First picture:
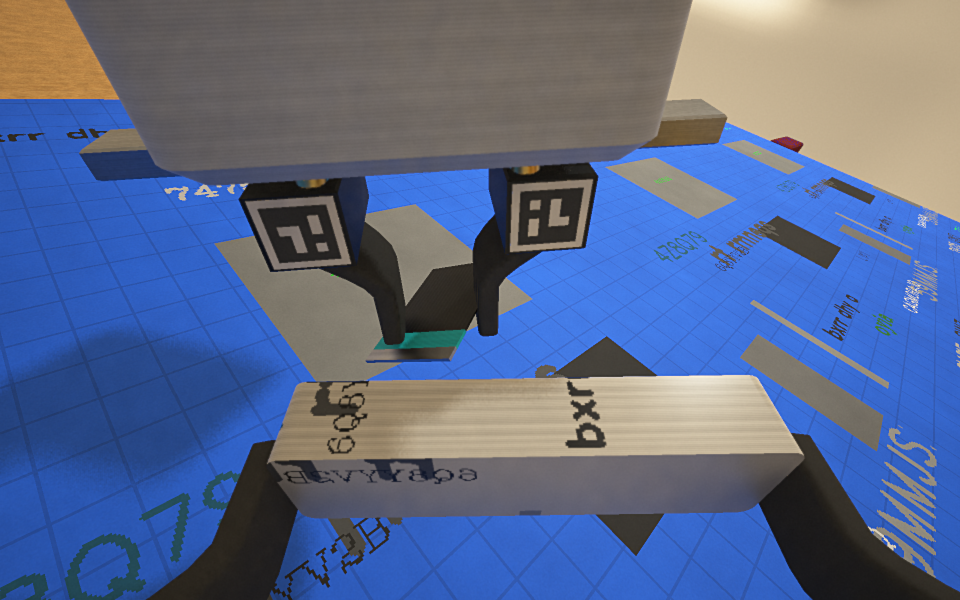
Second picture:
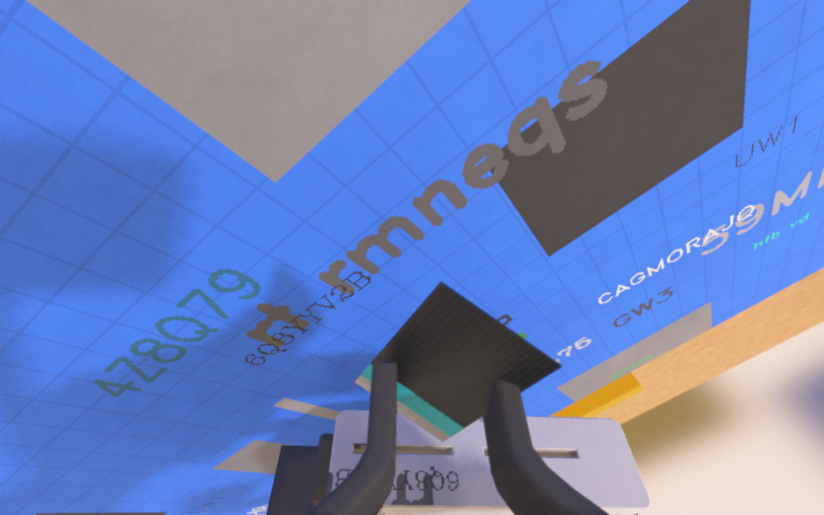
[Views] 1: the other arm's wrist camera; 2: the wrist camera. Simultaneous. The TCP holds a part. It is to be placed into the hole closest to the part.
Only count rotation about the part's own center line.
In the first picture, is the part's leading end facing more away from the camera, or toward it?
toward
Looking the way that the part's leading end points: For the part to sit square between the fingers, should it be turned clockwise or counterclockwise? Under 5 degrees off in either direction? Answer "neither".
counterclockwise
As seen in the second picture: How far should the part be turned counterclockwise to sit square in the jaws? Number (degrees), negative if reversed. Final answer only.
23
